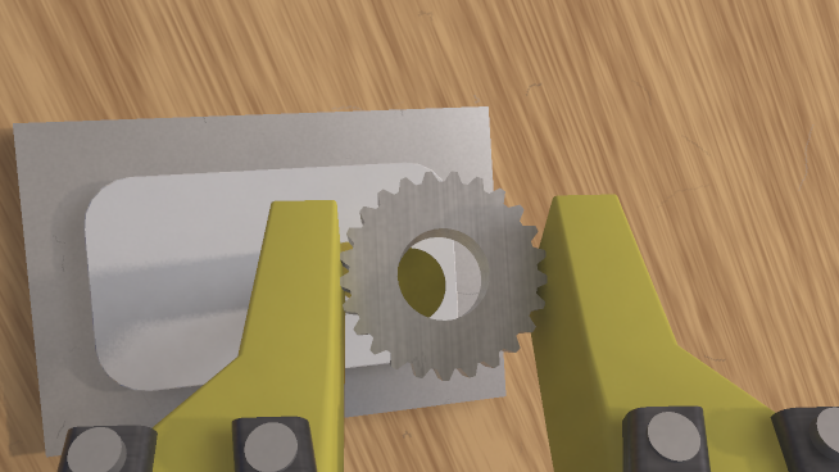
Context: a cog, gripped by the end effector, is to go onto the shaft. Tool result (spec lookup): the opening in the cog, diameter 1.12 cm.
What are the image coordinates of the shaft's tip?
(409, 286)
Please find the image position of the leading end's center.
(438, 279)
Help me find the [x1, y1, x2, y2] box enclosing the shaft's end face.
[371, 247, 445, 324]
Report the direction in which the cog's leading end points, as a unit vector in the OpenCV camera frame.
[-0.02, 0.11, 0.99]
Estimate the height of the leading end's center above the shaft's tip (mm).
3.5
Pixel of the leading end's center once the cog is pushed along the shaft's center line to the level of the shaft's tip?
(431, 277)
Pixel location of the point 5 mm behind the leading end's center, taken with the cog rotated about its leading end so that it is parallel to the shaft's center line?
(450, 282)
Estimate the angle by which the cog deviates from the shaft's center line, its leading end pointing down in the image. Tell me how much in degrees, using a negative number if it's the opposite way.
6
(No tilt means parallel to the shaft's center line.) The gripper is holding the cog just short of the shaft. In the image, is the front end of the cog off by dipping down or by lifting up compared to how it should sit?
down
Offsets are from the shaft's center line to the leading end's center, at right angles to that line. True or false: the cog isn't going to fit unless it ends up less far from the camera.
True
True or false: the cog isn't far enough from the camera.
False
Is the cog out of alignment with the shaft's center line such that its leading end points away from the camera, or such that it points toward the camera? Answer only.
away
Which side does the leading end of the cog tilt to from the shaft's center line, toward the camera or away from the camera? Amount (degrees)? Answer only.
14° away
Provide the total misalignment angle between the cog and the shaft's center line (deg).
15
